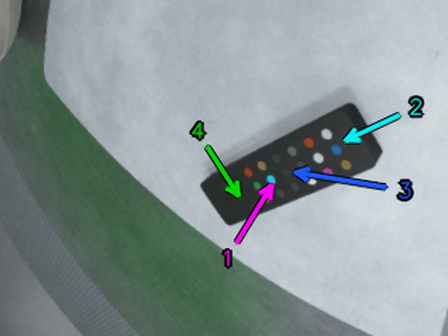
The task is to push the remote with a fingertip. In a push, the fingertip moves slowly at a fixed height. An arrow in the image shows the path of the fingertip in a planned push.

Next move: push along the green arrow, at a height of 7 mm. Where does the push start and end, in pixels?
From [207, 147] to [238, 195]

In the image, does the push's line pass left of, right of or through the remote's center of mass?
Left of it

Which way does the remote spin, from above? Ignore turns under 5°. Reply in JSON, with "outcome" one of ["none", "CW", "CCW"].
{"outcome": "CCW"}
